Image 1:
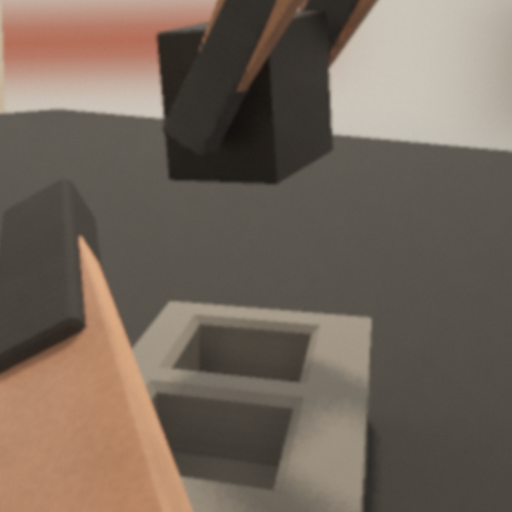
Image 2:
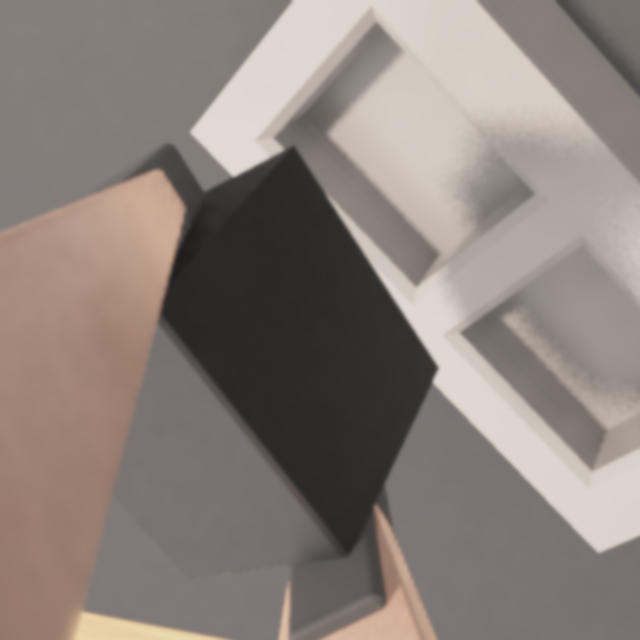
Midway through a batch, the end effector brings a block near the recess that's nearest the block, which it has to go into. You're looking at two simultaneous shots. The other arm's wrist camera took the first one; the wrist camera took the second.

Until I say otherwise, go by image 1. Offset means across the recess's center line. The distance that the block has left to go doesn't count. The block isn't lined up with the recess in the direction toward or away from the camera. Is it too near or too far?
Too near
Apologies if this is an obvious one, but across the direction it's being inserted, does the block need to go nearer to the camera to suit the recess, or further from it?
further
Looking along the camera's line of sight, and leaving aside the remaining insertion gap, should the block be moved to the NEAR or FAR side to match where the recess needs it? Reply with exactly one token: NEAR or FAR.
FAR
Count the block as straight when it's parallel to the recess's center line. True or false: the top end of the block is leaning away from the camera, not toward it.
False
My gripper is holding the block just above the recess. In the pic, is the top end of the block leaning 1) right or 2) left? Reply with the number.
2
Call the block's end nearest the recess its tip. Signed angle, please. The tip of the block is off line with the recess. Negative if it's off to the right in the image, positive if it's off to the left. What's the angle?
-4°
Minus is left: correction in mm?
-1.7 mm
